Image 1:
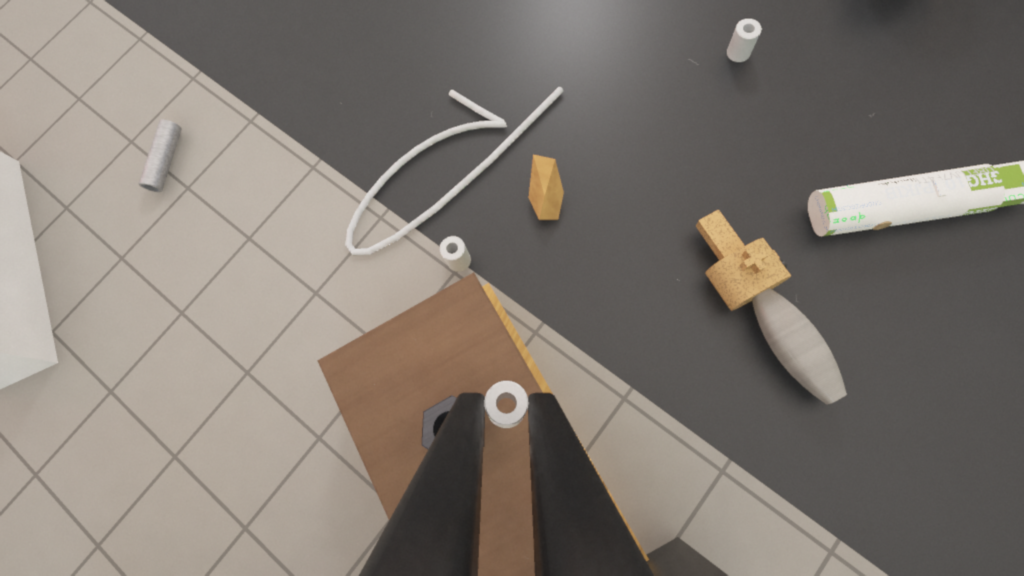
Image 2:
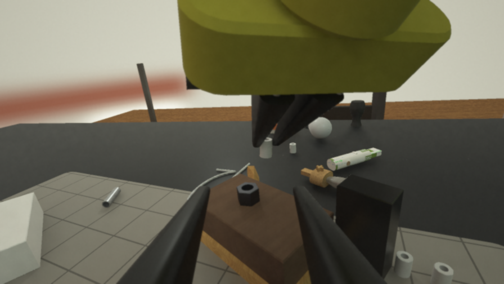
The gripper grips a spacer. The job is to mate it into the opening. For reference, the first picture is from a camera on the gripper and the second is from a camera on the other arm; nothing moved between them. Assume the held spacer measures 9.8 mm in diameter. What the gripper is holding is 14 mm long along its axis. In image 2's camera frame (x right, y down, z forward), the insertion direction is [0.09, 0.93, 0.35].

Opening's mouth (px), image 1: (450, 428)
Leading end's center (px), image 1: (506, 407)
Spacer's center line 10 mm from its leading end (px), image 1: (506, 404)
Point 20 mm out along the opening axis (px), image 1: (434, 425)
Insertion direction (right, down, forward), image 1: [0.10, 0.27, 0.96]
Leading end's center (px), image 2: (265, 156)
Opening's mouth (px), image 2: (247, 187)
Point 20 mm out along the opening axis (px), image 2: (245, 165)
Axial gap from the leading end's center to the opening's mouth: 22.5 mm
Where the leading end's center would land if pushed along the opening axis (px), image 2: (267, 180)
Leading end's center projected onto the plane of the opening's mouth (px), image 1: (514, 413)

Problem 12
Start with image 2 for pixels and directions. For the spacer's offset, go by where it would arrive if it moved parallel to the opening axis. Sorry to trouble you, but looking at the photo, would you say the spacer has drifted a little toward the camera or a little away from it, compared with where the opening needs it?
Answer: away

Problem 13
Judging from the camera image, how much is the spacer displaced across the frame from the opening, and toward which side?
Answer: 17.1 mm toward the right

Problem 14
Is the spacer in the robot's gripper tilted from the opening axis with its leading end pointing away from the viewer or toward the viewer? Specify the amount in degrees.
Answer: 1° toward

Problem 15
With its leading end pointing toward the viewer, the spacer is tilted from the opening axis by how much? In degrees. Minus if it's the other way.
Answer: 1

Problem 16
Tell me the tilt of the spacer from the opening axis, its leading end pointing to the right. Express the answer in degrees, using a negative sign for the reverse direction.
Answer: -6

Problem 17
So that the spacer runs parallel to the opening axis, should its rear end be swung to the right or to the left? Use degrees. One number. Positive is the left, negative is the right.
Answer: 6

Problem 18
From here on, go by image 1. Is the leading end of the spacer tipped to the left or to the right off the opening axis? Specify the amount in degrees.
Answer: 6° left
